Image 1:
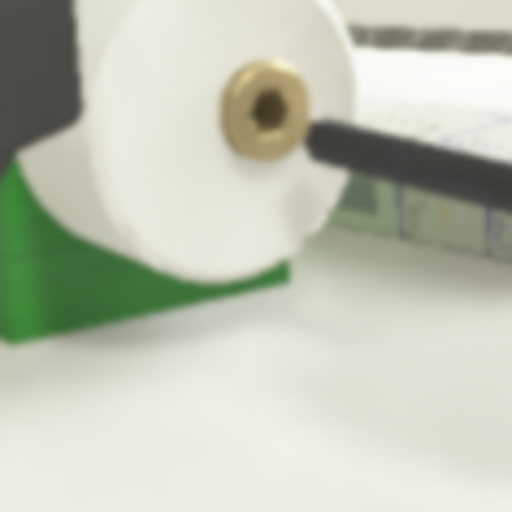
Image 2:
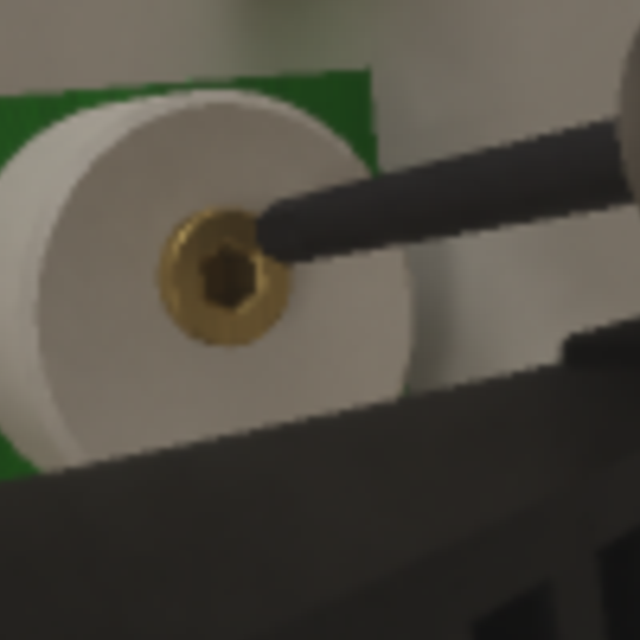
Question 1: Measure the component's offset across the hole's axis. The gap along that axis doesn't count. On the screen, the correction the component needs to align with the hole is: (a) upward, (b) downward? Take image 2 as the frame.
(b) downward

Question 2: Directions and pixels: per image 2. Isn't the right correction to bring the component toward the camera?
Yes

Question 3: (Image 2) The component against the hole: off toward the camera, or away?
away

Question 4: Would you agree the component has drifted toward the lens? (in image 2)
No

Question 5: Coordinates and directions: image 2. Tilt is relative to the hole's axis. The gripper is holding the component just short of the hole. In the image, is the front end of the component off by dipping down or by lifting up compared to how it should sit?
down

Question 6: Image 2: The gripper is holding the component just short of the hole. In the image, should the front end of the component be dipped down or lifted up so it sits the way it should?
up
